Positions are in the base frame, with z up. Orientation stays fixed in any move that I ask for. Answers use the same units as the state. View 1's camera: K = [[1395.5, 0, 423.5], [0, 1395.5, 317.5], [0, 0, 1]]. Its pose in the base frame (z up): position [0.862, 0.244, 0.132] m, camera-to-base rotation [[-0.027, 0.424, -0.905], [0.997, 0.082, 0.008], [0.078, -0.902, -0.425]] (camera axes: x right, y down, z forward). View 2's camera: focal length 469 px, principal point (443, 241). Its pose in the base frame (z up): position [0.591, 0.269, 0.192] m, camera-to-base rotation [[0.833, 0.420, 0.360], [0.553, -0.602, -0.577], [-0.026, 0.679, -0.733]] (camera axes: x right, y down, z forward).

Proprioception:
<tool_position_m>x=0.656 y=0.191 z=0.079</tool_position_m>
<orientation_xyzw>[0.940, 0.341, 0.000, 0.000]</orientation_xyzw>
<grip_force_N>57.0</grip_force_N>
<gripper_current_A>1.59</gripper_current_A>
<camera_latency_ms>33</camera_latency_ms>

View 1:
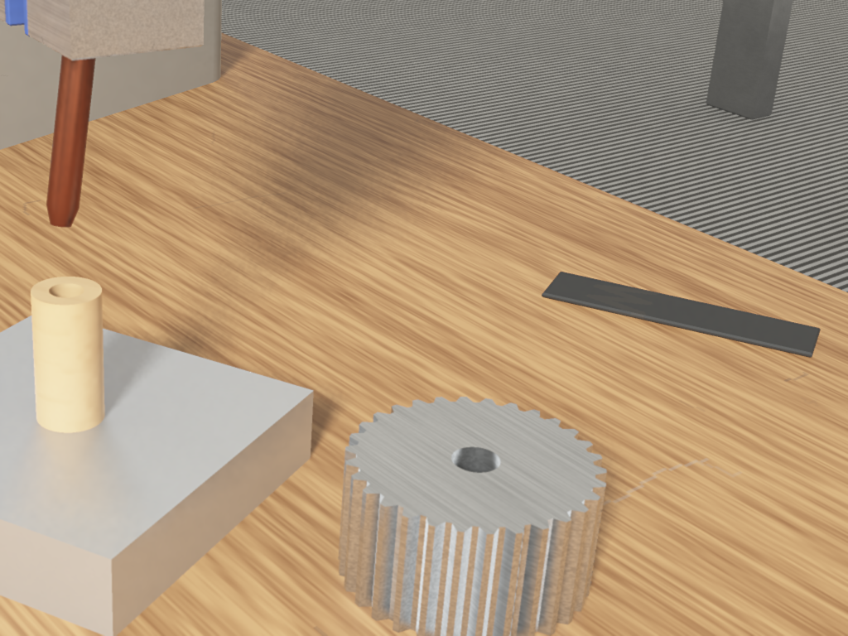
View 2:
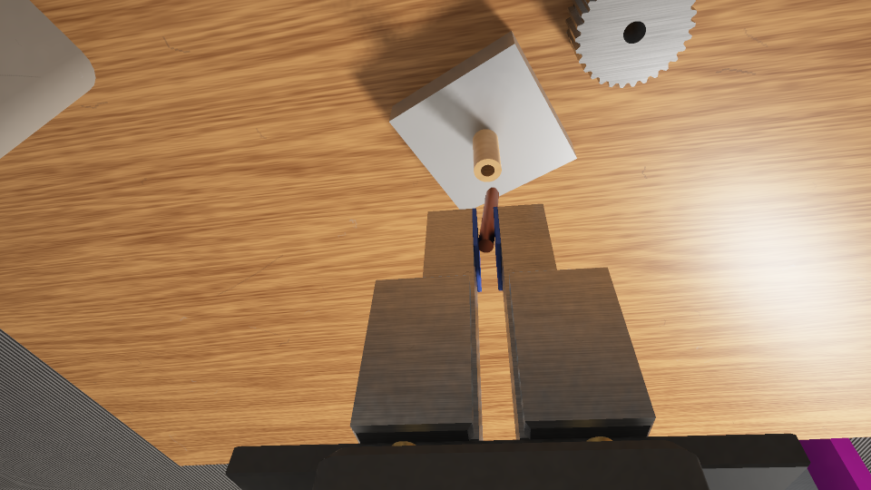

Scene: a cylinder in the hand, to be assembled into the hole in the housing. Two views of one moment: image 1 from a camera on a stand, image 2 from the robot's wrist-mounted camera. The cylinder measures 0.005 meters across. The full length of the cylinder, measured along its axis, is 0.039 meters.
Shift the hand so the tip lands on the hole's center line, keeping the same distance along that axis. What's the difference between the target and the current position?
x=-0.002 y=0.000 z=0.000
